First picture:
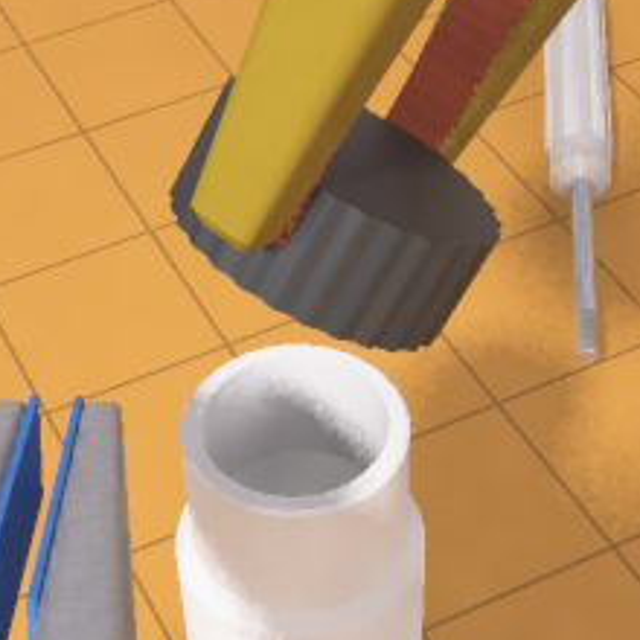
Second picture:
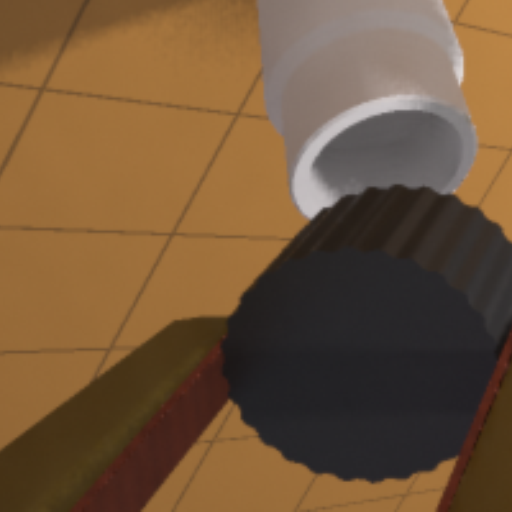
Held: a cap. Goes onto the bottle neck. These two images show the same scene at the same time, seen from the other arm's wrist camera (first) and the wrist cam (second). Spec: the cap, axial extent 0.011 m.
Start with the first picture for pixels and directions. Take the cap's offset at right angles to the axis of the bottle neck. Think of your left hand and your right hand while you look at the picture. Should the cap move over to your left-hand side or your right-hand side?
It should move over to the left-hand side.
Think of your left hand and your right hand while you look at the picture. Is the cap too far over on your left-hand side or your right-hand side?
It's too far over on the right-hand side.
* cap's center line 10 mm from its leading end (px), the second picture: [368, 358]
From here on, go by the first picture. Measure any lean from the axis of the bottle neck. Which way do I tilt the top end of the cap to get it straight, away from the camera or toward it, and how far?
Toward the camera, 18 degrees
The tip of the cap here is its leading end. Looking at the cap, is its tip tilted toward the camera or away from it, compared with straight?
toward
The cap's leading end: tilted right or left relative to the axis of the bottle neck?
left
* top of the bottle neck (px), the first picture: [294, 423]
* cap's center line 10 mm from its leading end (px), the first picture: [357, 169]
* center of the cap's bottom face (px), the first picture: [306, 259]
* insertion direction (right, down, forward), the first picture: [0.05, 0.69, 0.73]
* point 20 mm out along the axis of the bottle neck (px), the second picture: [414, 279]
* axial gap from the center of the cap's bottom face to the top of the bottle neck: 23.0 mm
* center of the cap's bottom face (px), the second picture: [409, 293]
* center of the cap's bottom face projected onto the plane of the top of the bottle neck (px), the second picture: [380, 161]
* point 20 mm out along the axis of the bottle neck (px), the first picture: [288, 282]
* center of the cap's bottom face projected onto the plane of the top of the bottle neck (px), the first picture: [312, 423]
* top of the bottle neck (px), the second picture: [389, 167]
